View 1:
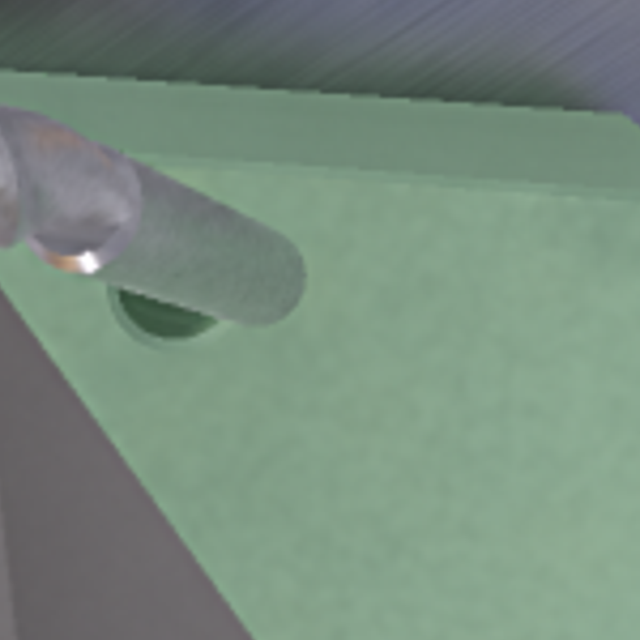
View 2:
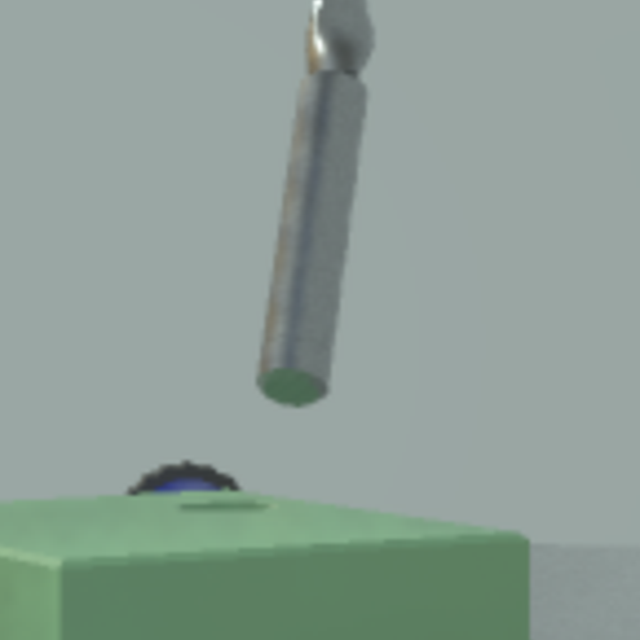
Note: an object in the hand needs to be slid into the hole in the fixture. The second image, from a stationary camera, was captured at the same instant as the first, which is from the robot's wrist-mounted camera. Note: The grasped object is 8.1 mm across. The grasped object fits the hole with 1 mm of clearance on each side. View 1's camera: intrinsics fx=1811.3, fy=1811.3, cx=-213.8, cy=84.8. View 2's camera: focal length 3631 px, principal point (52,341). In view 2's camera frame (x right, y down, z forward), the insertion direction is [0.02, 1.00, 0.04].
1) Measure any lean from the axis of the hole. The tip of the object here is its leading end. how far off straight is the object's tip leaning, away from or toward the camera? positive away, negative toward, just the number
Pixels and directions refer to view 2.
-31°
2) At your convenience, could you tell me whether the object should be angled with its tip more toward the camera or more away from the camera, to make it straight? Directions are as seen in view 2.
Away
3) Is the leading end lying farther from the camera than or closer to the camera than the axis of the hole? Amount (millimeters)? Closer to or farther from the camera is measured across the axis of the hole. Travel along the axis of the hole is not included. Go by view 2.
1.8 mm closer
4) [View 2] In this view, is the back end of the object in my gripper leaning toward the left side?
No
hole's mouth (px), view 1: (175,288)
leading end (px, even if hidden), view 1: (257,277)
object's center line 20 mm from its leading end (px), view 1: (180,246)
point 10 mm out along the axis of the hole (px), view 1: (184,327)
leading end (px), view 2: (291,392)
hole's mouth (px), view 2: (226,506)
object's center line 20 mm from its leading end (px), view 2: (312,239)
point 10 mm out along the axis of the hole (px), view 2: (225,418)
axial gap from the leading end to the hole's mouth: 12.8 mm
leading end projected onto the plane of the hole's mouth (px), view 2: (292,507)
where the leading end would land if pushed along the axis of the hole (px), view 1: (240,230)
